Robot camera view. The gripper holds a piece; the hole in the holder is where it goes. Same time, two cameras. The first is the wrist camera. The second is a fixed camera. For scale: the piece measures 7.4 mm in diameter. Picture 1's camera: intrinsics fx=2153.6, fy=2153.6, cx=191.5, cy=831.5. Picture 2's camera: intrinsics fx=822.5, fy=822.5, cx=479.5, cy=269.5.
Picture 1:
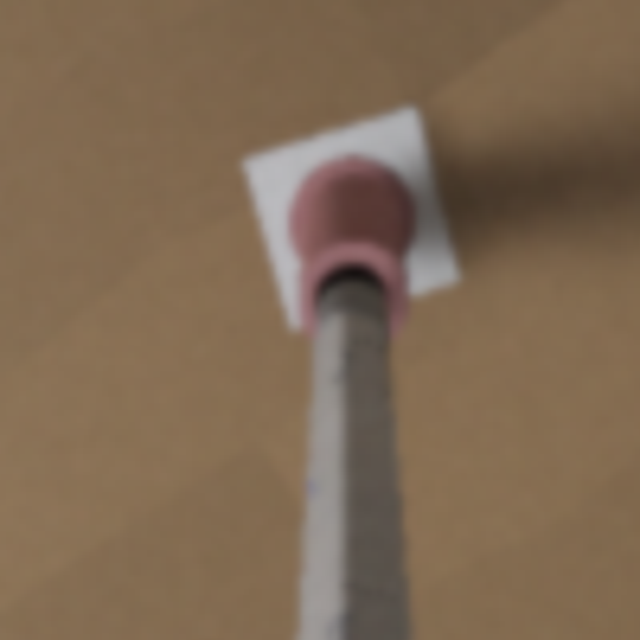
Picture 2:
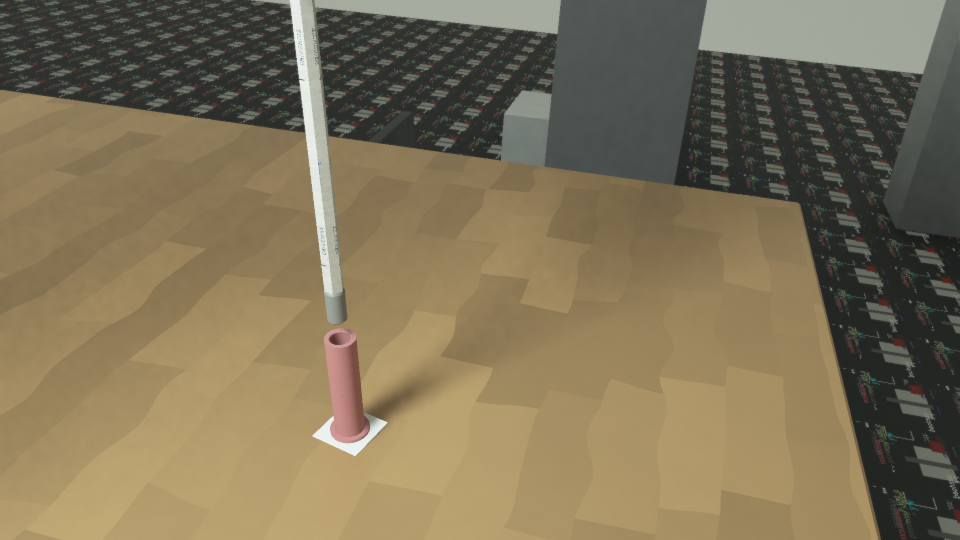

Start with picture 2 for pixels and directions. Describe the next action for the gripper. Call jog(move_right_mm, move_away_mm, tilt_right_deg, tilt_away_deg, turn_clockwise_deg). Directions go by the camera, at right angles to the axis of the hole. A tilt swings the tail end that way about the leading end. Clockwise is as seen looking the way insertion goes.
jog(0.2, -0.1, 0, 0, 0)
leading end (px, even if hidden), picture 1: (353,315)
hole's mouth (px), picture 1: (353,300)
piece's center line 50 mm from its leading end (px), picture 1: (354,450)
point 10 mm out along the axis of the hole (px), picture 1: (353,321)
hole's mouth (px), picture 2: (340,337)
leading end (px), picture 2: (337,320)
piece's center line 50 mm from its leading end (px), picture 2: (324,200)
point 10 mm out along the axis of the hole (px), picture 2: (337,316)
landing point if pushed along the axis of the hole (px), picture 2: (339,337)
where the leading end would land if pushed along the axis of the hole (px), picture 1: (352,298)
